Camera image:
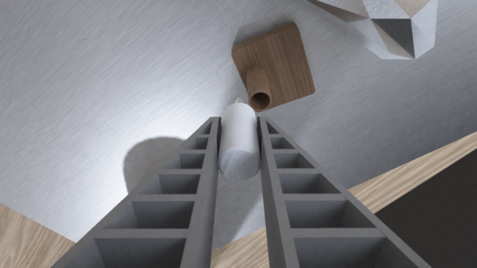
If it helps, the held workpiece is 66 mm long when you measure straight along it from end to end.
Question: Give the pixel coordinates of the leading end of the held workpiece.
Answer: (239, 98)
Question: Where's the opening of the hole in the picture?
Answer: (260, 101)
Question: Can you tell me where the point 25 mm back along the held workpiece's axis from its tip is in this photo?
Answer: (239, 117)
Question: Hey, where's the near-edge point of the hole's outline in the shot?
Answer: (259, 92)
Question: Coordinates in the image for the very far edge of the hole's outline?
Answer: (260, 109)
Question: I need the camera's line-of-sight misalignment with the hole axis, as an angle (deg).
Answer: 29.4
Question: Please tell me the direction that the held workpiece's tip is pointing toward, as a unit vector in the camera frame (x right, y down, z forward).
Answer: [0.00, -0.50, 0.86]
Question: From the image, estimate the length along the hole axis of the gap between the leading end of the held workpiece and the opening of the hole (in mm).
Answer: 7.8
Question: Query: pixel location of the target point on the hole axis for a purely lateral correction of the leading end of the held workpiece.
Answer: (261, 107)
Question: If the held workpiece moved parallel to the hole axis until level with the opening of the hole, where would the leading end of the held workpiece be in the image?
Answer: (238, 92)
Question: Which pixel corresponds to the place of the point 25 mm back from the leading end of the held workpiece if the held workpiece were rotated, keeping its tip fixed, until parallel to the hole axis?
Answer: (239, 121)
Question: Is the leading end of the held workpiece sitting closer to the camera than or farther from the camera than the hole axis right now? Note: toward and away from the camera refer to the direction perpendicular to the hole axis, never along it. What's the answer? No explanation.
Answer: closer
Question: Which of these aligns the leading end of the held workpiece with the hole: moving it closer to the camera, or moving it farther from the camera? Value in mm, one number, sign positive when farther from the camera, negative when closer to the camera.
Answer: +7.3
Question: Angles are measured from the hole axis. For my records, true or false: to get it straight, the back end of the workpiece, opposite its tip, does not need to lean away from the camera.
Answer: False
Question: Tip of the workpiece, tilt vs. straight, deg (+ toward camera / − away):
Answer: -5.6°
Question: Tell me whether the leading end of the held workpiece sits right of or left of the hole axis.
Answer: left
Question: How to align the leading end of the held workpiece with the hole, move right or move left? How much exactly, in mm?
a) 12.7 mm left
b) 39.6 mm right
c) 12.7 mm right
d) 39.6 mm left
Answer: c
